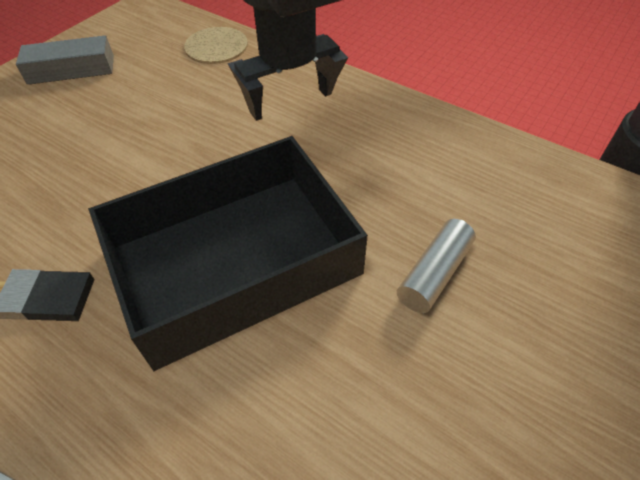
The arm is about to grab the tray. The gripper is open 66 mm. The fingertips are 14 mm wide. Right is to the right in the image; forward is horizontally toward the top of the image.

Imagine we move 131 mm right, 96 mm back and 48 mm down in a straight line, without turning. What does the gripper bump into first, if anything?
Nothing
